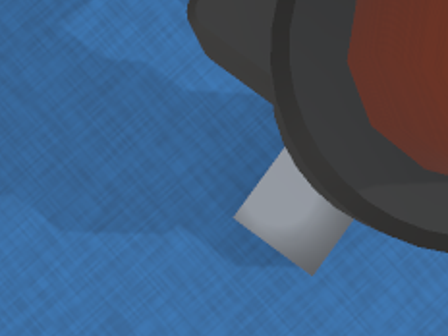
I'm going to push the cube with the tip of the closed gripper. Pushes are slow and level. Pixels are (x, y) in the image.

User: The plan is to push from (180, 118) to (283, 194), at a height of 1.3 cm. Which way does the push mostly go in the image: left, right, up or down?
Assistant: right

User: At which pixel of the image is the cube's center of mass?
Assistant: (300, 205)

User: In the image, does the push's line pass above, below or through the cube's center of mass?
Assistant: Through it

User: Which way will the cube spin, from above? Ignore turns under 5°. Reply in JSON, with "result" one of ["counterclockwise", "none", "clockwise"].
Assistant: {"result": "none"}
